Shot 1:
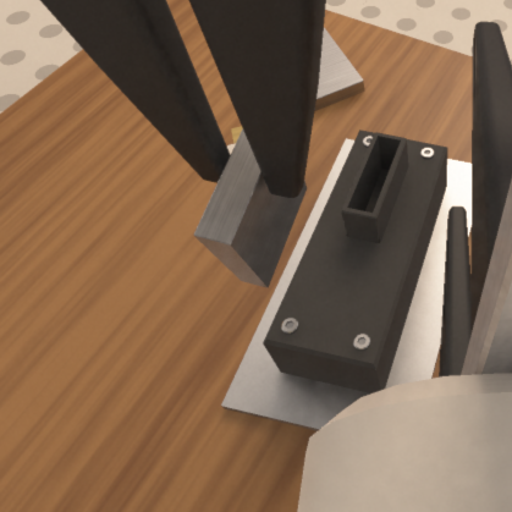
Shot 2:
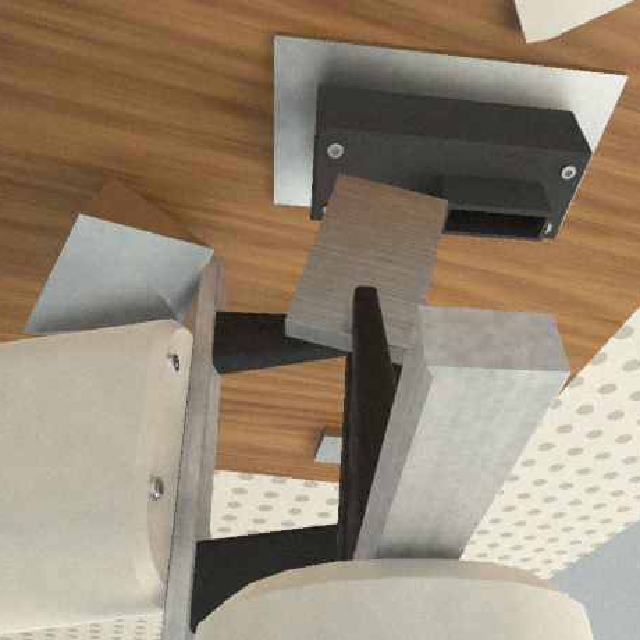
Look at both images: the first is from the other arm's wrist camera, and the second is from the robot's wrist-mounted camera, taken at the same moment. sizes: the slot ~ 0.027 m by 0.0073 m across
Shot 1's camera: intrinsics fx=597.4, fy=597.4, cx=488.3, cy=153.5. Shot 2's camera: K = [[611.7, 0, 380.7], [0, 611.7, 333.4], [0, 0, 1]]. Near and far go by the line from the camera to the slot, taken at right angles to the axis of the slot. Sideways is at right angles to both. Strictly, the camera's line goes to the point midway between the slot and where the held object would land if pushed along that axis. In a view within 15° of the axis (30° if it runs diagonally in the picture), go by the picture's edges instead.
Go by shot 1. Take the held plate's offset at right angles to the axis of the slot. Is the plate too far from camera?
No

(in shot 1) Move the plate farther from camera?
Yes

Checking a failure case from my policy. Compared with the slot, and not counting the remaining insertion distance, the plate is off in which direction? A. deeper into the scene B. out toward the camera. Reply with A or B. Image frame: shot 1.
B

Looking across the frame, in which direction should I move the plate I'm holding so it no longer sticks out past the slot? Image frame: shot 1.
To the right.

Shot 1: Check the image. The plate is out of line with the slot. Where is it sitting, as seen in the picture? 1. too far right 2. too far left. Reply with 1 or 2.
2

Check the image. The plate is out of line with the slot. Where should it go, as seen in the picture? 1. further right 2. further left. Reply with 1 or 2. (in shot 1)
1

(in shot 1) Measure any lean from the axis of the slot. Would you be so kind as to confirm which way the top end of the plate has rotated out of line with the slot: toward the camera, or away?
Toward

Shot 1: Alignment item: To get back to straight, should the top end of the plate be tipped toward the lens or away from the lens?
The top end should be tipped 16.9° away from the lens.

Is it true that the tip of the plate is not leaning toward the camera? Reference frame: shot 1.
Yes
